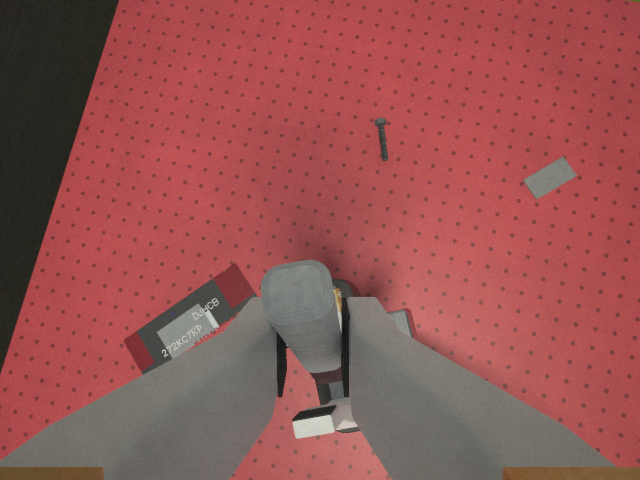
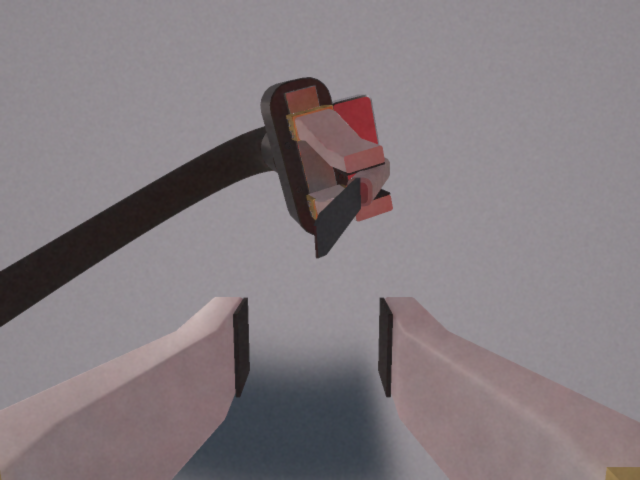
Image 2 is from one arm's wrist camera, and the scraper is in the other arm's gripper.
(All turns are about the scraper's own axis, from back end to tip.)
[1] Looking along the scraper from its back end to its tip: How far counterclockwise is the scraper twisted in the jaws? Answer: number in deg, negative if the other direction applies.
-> 8.3
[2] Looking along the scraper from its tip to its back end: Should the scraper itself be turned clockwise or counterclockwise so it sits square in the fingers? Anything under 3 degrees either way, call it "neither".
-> counterclockwise
